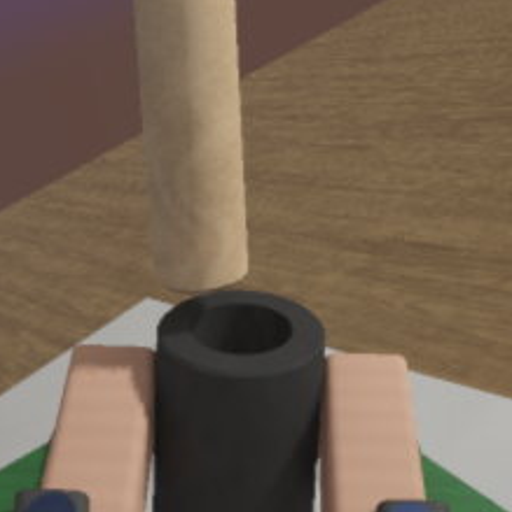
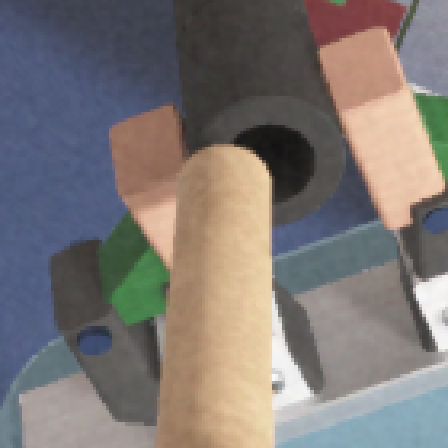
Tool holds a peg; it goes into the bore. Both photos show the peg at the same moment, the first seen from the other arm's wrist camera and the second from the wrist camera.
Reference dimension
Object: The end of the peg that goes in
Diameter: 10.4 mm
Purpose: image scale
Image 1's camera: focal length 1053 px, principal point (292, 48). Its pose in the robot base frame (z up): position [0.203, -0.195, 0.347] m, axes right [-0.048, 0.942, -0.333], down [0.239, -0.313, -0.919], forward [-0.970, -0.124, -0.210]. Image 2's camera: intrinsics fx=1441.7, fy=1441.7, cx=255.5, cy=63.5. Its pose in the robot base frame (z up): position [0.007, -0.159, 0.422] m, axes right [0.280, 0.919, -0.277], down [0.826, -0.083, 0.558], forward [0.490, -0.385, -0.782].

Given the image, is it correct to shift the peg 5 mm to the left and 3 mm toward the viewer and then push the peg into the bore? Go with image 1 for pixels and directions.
No. That move goes the wrong way. Tilt the peg's back end 5.1° to the right and 2.3° toward the viewer, pivoting on its tip. Shift the peg 5 mm to the right and 3 mm toward the viewer. Then guide it straight in.
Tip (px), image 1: (201, 278)
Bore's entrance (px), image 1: (241, 327)
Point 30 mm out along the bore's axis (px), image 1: (253, 62)
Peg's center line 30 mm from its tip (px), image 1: (185, 12)
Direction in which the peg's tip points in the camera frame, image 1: [0.04, 0.98, 0.21]
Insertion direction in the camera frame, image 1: [-0.05, 0.97, 0.24]
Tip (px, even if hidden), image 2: (224, 179)
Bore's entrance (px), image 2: (268, 165)
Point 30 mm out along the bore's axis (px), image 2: (299, 330)
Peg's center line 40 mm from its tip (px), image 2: (215, 426)
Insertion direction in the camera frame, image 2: [-0.10, -0.48, 0.87]
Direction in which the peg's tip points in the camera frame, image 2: [0.00, -0.48, 0.88]
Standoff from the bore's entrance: 4 mm
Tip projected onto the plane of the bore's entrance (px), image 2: (221, 159)
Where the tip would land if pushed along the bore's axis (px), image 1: (200, 313)
